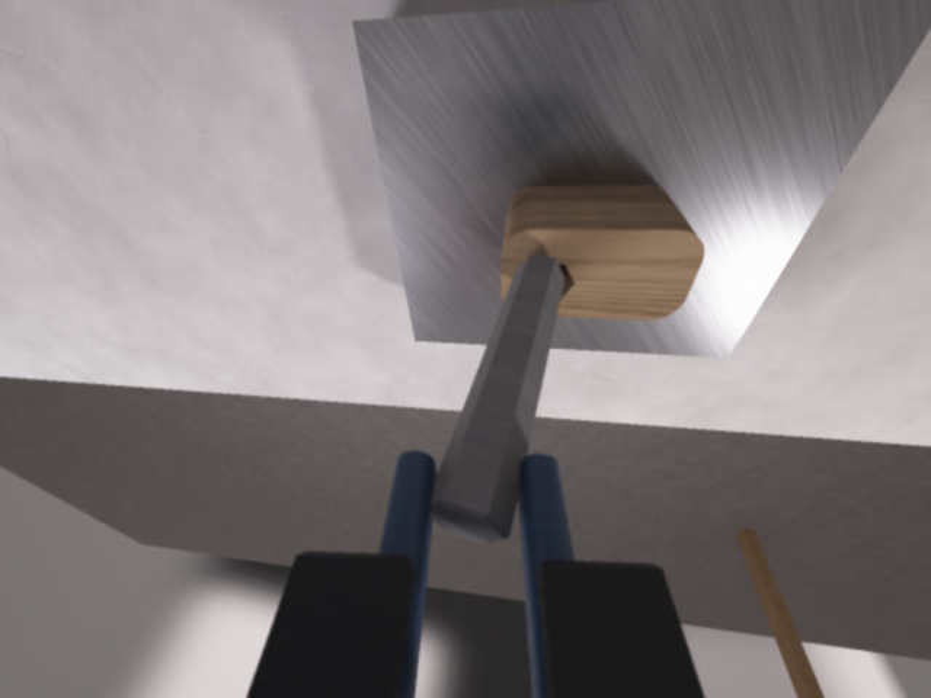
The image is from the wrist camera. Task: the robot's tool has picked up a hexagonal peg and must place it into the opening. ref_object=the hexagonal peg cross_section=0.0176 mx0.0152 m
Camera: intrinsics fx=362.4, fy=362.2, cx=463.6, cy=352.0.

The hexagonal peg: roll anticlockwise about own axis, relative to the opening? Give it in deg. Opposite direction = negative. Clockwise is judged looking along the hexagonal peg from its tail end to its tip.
-2
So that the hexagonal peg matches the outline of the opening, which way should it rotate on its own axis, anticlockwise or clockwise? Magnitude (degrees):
2 degrees anticlockwise
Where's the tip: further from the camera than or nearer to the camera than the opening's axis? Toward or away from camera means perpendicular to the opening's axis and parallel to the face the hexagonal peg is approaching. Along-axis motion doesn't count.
Nearer
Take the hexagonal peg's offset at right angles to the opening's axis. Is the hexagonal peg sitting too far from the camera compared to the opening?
No
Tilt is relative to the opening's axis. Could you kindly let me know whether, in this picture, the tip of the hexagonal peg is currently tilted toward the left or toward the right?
The tip is tilted toward the right.
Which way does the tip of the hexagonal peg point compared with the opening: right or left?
Right
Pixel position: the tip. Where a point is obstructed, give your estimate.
(540, 273)
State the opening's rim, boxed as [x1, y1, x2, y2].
[527, 263, 574, 300]
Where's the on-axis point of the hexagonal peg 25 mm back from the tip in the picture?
(527, 317)
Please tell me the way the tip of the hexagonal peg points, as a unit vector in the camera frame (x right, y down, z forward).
[0.30, -0.69, 0.66]
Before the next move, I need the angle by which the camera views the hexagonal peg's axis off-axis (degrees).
33
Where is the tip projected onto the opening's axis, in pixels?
(550, 286)
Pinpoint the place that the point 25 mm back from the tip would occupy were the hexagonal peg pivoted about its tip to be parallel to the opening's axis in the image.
(541, 316)
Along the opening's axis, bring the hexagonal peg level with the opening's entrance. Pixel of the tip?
(540, 270)
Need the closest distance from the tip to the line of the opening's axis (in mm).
7
